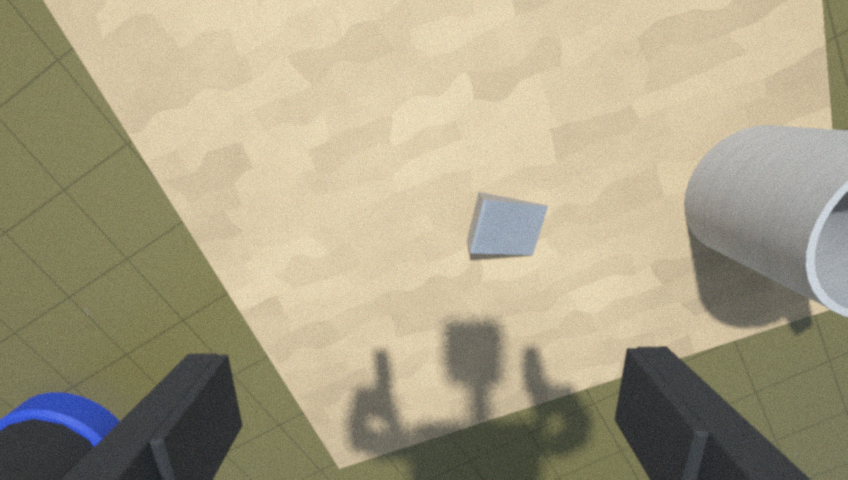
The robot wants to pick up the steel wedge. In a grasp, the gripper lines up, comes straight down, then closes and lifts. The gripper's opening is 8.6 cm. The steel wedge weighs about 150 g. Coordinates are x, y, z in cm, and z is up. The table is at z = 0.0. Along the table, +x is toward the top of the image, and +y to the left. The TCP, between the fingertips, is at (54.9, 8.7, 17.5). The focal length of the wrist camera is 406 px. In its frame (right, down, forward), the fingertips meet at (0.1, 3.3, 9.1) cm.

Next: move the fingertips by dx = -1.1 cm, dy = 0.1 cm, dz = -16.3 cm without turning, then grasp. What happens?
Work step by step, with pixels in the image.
Open fingertips: (353, 224) and (493, 222)
Their height above the table: 1.2 cm
Way in: a finger hits the steel wedge at (496, 210).
Answer: A finger hits the steel wedge on the way in.
